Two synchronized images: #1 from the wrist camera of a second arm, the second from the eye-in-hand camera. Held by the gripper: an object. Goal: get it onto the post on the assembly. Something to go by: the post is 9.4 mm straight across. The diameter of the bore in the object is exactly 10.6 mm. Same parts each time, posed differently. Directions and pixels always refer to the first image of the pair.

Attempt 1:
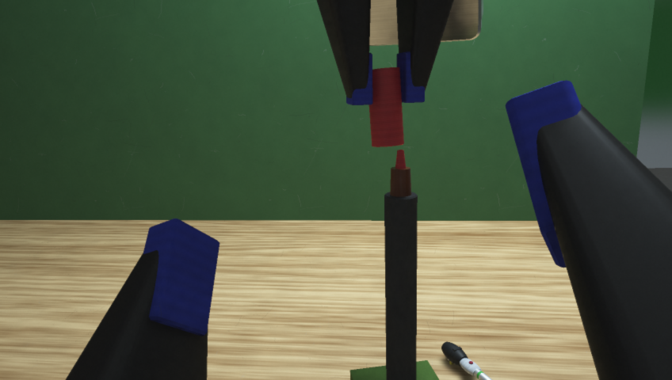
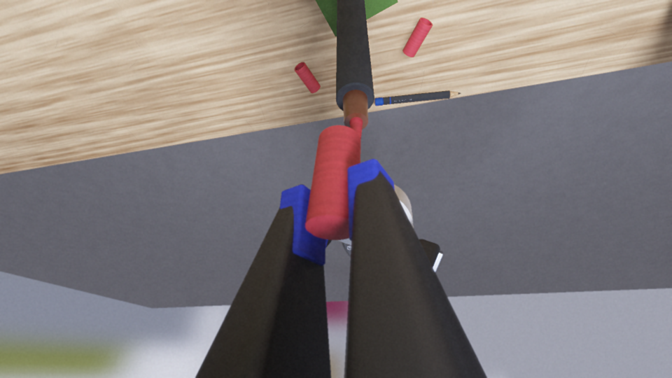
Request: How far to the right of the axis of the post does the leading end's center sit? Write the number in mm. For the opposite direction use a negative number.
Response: -5
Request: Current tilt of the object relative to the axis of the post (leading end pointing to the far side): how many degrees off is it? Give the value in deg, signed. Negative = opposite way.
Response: -3
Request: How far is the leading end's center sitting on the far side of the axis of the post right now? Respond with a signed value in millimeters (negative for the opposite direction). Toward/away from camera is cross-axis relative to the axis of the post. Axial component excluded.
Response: +2

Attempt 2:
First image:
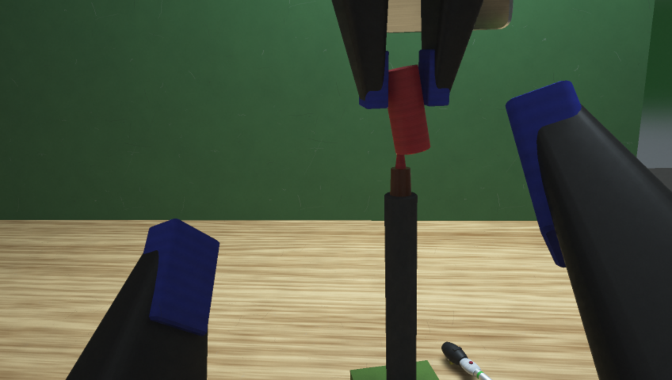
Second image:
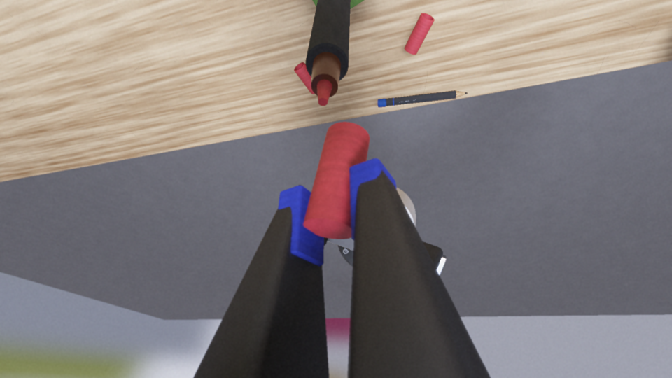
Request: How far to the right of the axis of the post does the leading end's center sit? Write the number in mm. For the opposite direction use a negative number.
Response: +5
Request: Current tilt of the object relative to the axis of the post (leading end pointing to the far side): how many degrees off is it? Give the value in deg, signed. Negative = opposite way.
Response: +5
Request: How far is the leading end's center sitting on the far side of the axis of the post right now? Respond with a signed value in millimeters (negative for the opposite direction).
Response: -13

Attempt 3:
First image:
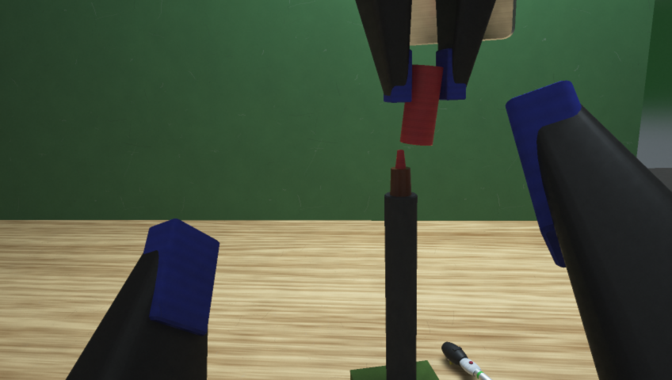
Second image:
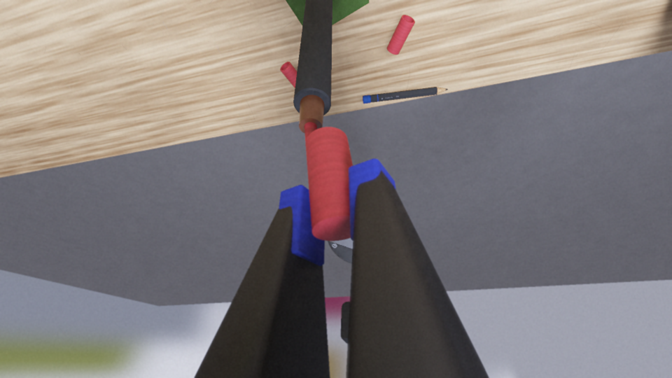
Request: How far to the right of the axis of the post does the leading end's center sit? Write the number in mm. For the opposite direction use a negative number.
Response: +7
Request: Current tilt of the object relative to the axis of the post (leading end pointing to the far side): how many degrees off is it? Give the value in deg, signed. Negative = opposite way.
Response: -1
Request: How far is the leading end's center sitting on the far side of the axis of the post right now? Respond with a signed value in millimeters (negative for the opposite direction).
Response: +2

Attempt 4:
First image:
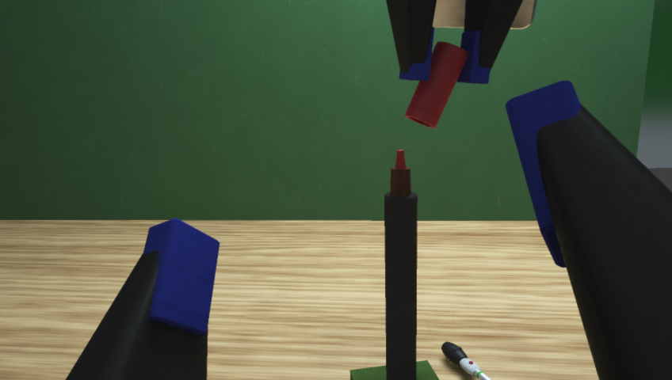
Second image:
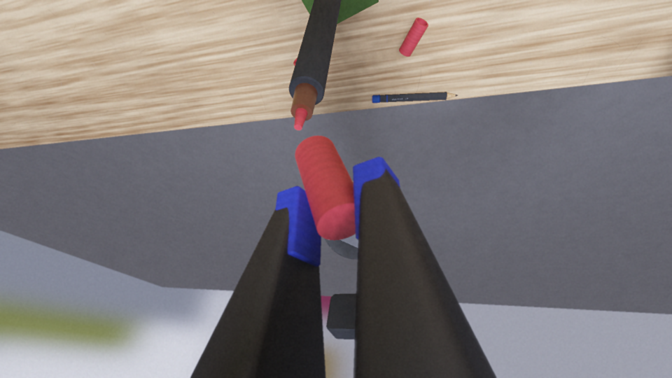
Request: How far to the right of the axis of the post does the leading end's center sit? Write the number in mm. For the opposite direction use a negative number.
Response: +8
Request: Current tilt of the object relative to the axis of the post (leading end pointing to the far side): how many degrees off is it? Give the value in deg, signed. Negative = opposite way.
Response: -11
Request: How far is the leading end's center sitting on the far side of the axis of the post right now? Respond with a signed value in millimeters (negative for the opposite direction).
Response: -1

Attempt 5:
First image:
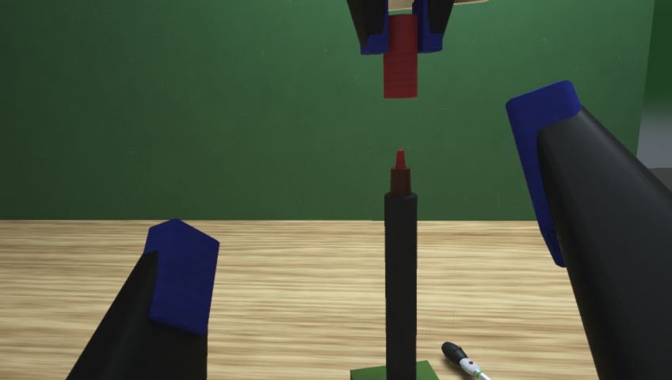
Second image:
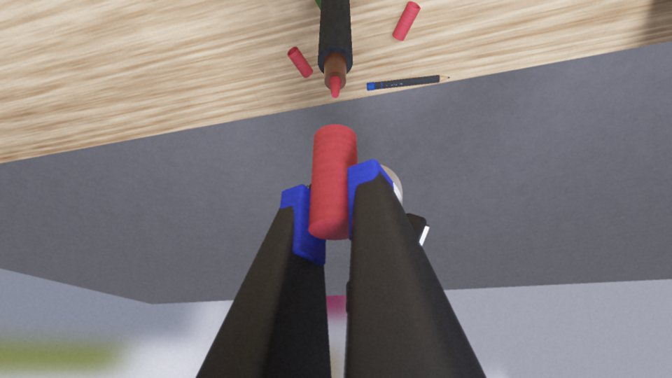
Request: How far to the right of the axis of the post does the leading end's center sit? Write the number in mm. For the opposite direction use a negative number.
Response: 0
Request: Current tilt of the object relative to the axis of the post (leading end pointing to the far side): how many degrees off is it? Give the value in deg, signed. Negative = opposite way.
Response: 0
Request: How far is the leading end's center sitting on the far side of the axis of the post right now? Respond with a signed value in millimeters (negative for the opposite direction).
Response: 0

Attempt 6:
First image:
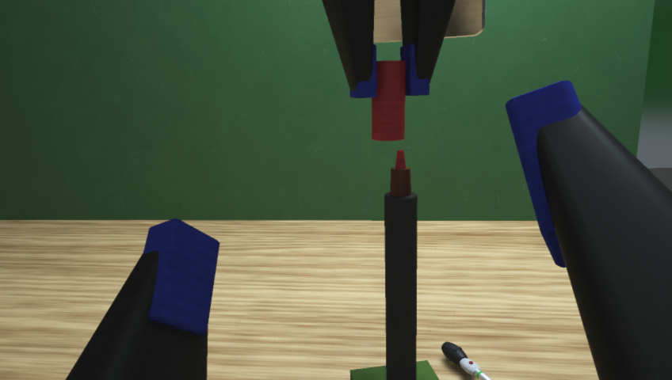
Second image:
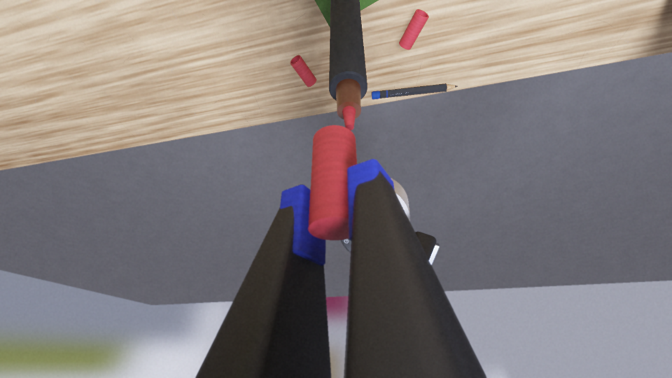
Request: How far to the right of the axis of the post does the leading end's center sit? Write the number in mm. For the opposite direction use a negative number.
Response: -5
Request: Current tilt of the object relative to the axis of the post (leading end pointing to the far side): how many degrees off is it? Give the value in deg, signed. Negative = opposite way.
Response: -2
